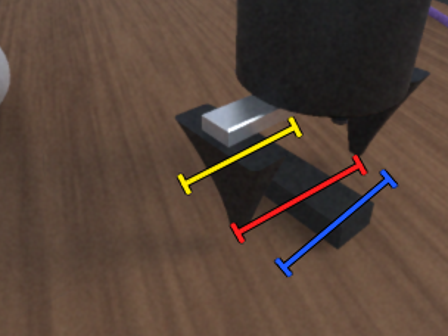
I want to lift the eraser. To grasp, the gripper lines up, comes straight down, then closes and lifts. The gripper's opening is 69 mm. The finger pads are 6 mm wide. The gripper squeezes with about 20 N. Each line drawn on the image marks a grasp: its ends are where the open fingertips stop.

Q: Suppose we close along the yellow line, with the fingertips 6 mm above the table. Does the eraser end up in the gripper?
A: No
